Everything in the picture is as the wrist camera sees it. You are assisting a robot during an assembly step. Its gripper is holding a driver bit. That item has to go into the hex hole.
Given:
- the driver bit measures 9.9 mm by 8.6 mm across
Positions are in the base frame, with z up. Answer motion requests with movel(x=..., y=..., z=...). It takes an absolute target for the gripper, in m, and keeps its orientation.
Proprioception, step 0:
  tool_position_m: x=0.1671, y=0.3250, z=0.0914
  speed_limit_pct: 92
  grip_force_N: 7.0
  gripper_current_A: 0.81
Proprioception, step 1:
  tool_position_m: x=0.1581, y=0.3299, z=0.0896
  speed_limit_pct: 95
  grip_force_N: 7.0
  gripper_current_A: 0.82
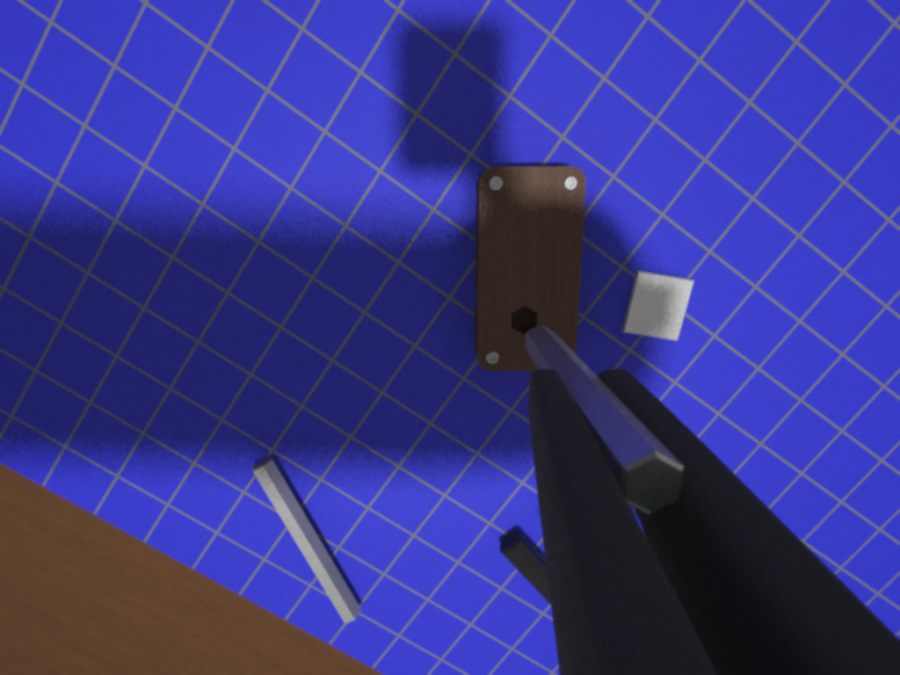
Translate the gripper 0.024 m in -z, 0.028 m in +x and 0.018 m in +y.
movel(x=0.1861, y=0.3479, z=0.0656)
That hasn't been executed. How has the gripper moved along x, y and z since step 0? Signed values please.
x=-0.0090, y=0.0049, z=-0.0018
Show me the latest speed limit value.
95%
